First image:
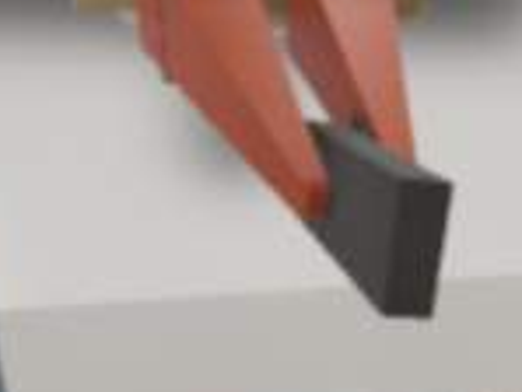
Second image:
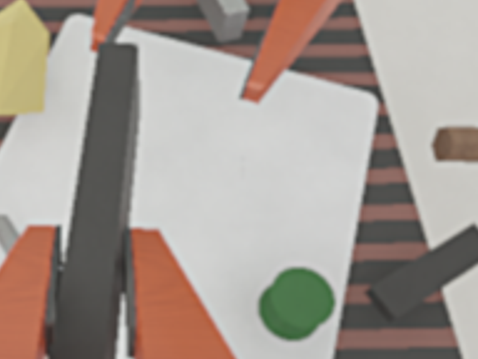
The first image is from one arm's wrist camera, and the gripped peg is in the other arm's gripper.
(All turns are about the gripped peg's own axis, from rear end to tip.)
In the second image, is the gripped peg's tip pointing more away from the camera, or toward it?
Away

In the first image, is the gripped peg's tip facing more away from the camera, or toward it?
Toward

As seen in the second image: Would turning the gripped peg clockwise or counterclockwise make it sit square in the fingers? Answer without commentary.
Clockwise
